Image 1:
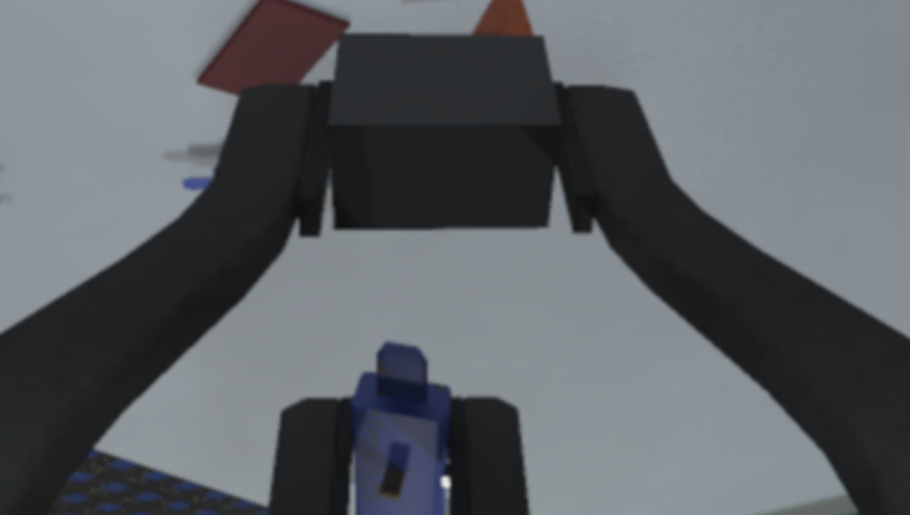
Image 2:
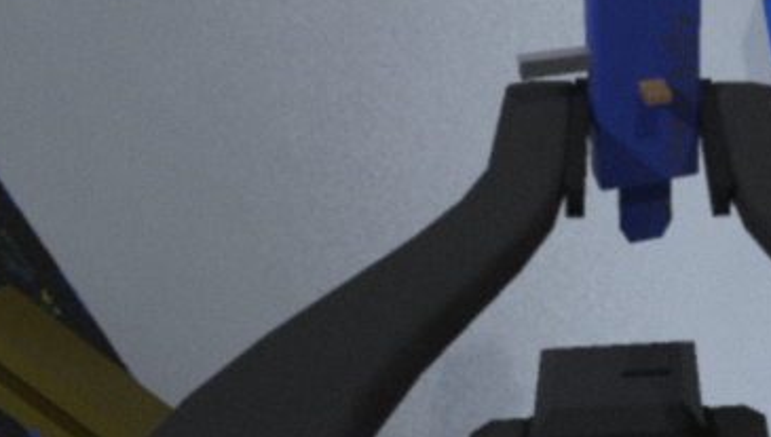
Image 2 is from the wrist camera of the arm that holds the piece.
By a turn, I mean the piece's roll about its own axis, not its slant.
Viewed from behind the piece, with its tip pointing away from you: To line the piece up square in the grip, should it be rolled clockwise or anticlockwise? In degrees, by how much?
Clockwise, 14.1 degrees
